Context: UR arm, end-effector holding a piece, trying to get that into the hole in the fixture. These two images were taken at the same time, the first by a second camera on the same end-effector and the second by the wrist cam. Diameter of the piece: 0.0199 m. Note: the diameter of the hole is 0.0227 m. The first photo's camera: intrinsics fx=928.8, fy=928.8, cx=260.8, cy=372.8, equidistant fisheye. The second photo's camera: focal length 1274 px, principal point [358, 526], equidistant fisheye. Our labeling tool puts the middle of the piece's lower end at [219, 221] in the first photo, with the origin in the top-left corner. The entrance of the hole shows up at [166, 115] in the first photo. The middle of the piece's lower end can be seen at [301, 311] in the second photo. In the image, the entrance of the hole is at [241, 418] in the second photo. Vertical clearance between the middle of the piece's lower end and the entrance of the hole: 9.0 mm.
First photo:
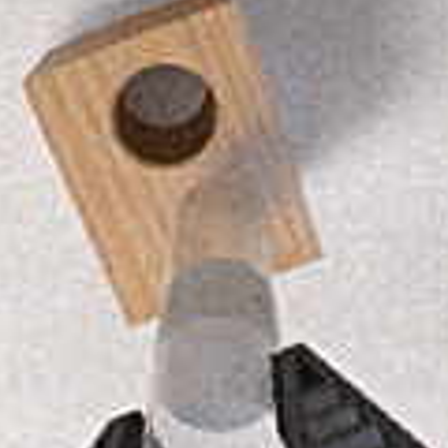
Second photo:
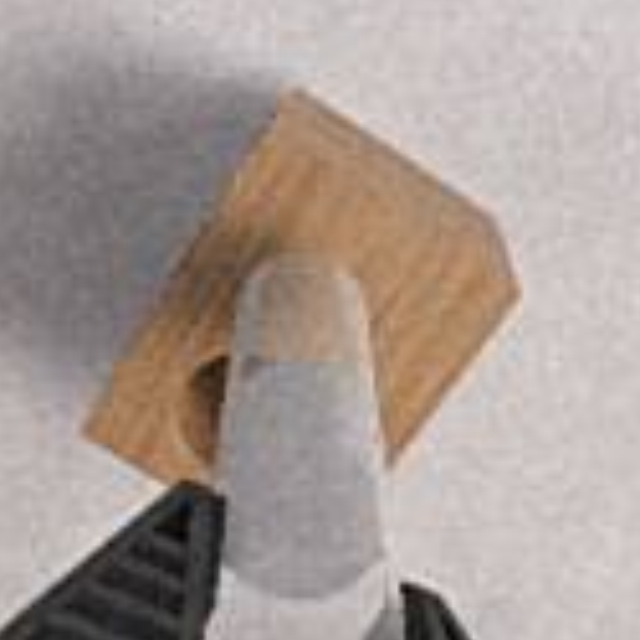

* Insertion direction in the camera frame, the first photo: [-0.11, -0.46, 0.88]
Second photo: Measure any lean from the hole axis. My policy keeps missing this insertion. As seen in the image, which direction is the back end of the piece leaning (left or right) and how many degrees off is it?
Right, 4 degrees
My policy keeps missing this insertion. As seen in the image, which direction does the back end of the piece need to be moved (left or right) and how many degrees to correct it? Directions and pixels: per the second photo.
Left, 4 degrees
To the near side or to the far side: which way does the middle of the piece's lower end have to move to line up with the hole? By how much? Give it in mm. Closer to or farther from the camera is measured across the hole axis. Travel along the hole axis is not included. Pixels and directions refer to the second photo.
Far side, 23.9 mm
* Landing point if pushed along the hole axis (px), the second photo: [304, 294]
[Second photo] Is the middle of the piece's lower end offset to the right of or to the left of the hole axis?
Right
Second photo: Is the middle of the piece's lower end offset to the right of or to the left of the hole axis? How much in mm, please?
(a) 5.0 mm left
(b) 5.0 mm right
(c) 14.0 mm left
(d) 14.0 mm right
b
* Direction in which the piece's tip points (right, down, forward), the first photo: [-0.04, -0.49, 0.87]
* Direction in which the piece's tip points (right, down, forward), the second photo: [-0.04, -0.49, 0.87]
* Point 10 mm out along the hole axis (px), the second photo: [234, 441]
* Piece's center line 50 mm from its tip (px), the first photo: [218, 324]
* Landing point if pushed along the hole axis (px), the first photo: [216, 209]
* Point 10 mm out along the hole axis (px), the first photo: [166, 124]
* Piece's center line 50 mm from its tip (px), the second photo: [299, 451]
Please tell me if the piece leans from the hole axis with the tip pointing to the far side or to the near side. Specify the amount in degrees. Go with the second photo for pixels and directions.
Near side, 1°
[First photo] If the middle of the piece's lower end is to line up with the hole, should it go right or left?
Left
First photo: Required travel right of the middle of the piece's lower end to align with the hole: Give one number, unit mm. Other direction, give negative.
-10.6
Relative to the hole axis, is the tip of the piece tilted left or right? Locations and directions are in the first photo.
Right
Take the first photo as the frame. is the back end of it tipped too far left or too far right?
left
